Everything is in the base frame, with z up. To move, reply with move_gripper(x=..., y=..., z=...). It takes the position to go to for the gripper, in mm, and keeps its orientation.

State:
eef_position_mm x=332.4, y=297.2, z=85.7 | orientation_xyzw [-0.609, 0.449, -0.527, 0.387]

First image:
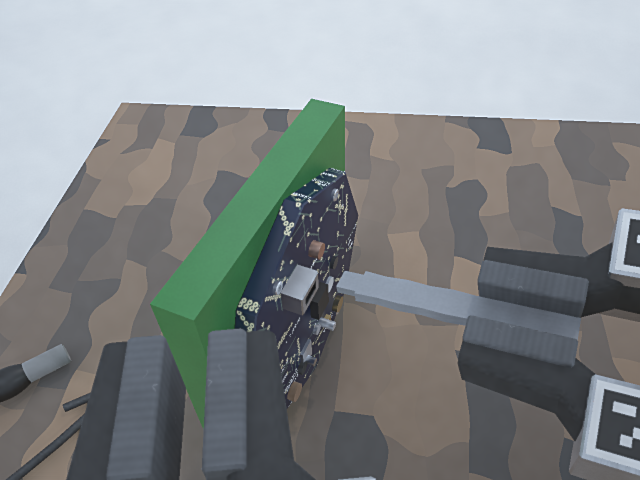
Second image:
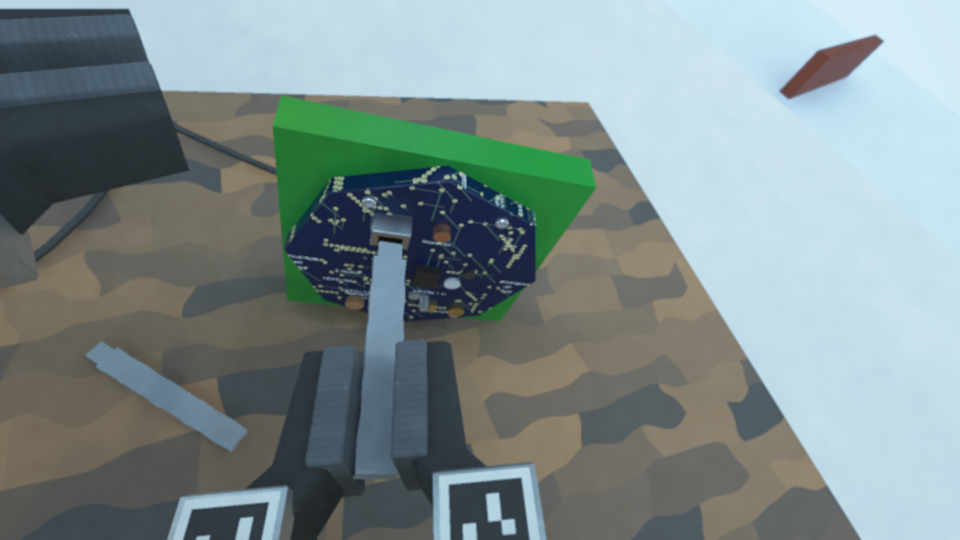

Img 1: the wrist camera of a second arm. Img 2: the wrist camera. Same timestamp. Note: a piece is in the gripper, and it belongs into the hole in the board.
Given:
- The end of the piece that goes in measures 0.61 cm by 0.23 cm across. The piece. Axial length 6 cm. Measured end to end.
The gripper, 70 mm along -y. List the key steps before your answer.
Now at x=332.4, y=297.2, z=85.7
Move by x=0.0, y=-70.0, z=0.0
x: 332.4 + 0.0 = 332.4
y: 297.2 - 70.0 = 227.2
z: 85.7 + 0.0 = 85.7
So: move_gripper(x=332.4, y=227.2, z=85.7)
